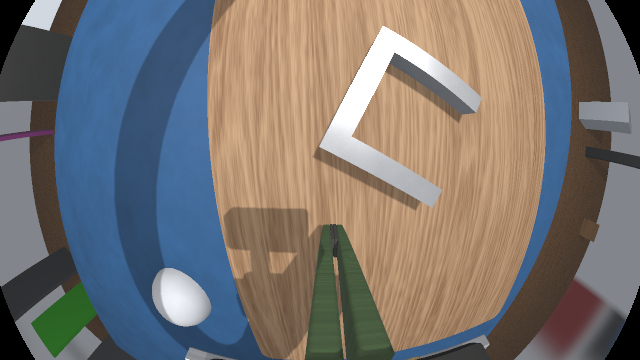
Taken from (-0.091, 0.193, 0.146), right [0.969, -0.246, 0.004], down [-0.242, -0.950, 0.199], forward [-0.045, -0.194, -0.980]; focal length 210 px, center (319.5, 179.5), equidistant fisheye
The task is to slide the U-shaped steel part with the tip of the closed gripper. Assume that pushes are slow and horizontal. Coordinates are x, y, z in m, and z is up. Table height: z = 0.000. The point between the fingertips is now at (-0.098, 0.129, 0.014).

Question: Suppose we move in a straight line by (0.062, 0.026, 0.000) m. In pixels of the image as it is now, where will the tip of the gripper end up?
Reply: (411, 174)

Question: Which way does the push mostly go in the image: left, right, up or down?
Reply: right

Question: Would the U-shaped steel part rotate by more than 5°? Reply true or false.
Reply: true

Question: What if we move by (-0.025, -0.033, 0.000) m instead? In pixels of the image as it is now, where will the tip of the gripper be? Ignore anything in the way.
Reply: (310, 276)

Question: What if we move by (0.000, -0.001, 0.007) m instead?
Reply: (333, 238)

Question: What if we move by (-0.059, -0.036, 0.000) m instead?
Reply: (270, 285)
